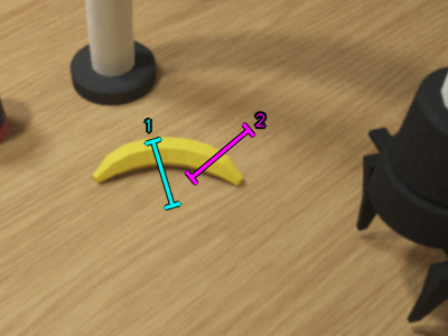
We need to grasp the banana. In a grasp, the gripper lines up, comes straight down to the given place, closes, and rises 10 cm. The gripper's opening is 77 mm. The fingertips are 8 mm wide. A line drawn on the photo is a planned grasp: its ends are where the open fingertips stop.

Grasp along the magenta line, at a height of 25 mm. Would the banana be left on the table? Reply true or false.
true
